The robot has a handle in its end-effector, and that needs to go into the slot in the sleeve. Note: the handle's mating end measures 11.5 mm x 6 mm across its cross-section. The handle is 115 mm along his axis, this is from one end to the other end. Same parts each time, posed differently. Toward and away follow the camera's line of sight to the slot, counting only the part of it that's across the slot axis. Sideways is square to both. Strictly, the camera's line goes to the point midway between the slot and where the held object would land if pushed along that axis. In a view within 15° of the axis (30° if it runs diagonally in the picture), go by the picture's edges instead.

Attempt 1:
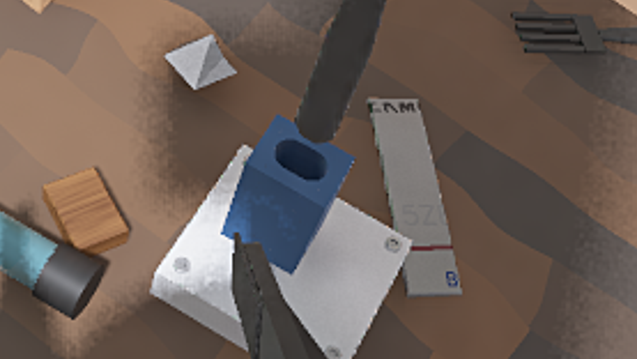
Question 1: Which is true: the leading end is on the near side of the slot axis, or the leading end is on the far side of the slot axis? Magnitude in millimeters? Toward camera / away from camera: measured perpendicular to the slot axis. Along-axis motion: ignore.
0 mm

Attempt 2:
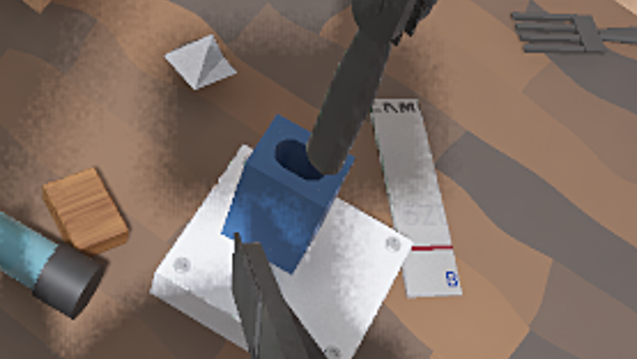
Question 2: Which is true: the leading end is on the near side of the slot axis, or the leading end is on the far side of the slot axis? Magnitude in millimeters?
Near side, 4 mm

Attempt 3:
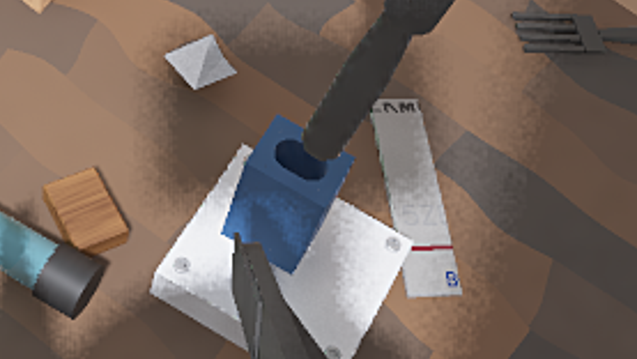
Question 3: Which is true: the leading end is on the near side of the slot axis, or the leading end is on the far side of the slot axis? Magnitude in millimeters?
0 mm

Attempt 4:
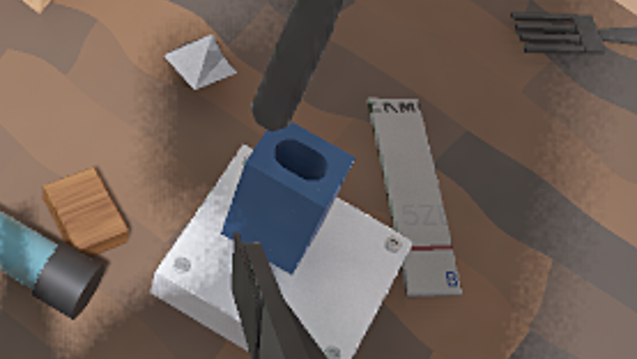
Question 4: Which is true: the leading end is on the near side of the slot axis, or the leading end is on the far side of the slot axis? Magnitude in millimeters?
Far side, 2 mm

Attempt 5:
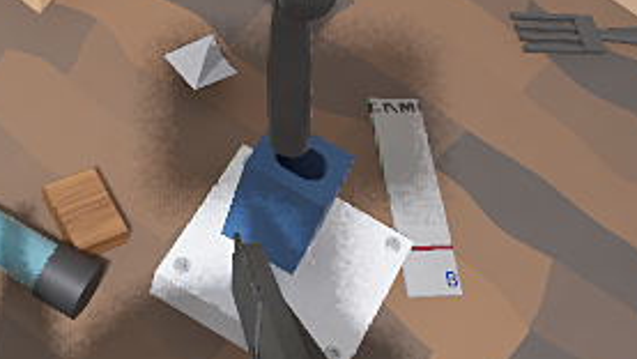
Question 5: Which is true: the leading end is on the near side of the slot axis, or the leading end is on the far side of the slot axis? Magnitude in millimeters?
0 mm

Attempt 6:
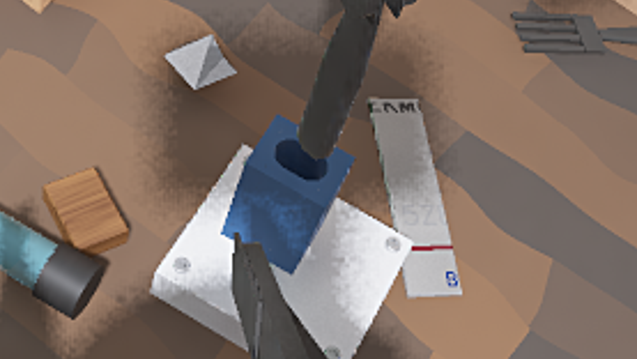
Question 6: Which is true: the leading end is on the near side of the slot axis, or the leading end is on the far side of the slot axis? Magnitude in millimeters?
Far side, 2 mm

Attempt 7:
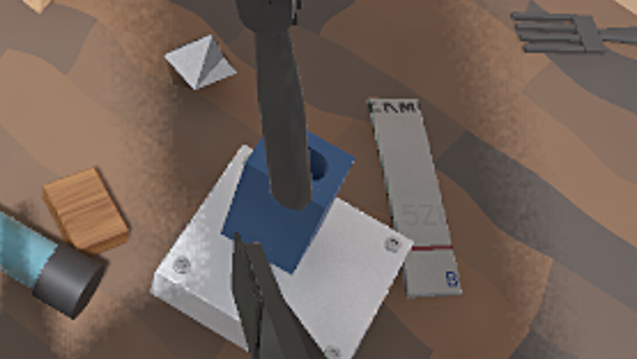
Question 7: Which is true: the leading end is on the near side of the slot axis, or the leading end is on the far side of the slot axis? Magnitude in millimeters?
Near side, 16 mm

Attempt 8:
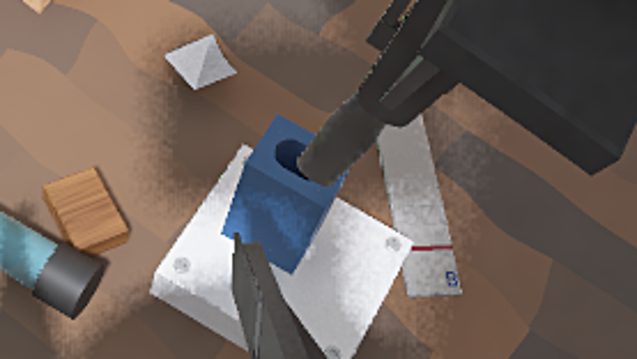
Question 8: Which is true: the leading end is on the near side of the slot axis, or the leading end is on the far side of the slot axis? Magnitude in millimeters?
Near side, 9 mm
